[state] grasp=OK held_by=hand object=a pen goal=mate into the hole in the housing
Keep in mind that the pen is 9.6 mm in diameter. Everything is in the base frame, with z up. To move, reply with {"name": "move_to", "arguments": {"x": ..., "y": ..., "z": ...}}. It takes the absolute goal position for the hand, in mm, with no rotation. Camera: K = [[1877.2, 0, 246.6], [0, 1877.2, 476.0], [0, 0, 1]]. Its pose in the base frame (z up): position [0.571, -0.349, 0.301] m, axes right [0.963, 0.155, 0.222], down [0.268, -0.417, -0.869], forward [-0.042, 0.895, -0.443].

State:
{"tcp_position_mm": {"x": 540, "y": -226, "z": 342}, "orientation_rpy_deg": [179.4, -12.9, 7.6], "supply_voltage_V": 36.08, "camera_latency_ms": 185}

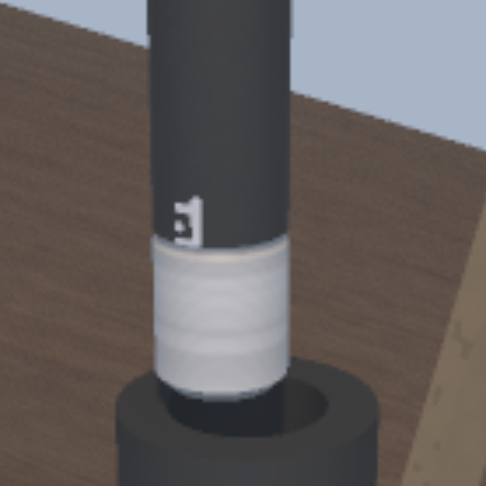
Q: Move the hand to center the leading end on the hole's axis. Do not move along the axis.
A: {"name": "move_to", "arguments": {"x": 542, "y": -226, "z": 342}}
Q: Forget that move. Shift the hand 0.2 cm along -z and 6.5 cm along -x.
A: {"name": "move_to", "arguments": {"x": 475, "y": -226, "z": 340}}
